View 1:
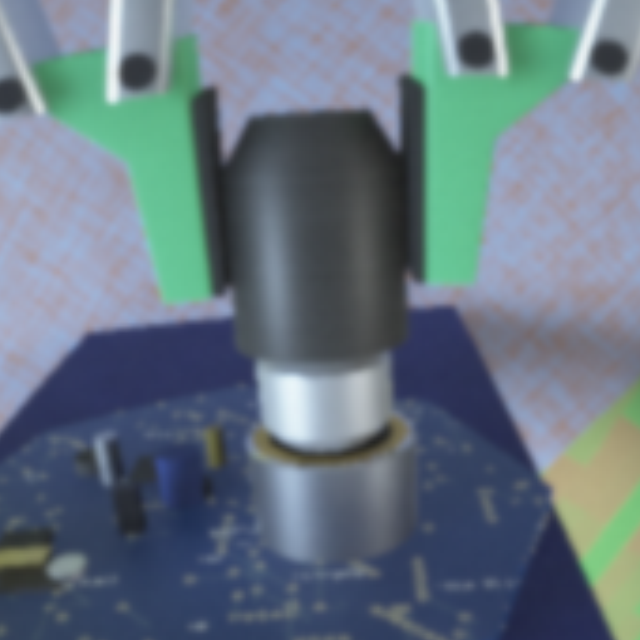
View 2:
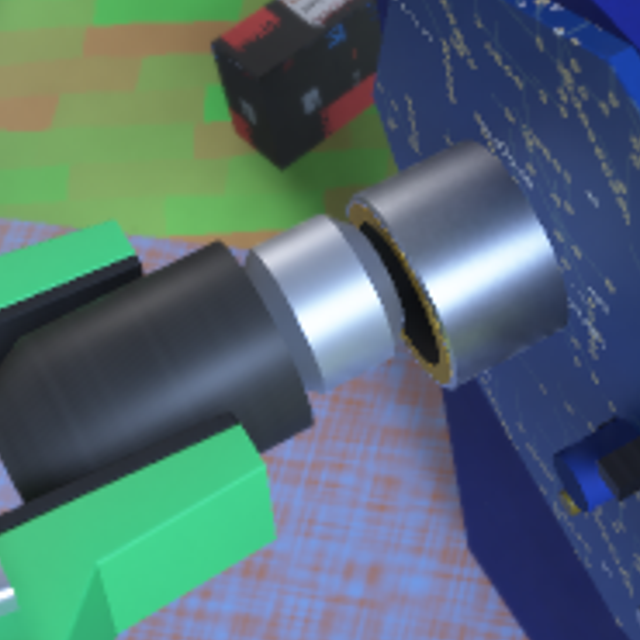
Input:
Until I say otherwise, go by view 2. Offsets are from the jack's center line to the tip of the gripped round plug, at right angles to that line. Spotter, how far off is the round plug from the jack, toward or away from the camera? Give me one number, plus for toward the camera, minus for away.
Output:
+4.8 mm

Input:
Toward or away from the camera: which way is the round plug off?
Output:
Toward the camera

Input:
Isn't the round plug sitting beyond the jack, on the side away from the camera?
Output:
No

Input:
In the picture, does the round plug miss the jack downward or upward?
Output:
It misses upward in the picture.

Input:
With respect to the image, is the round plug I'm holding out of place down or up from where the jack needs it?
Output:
up

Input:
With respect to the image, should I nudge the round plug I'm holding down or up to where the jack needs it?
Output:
down
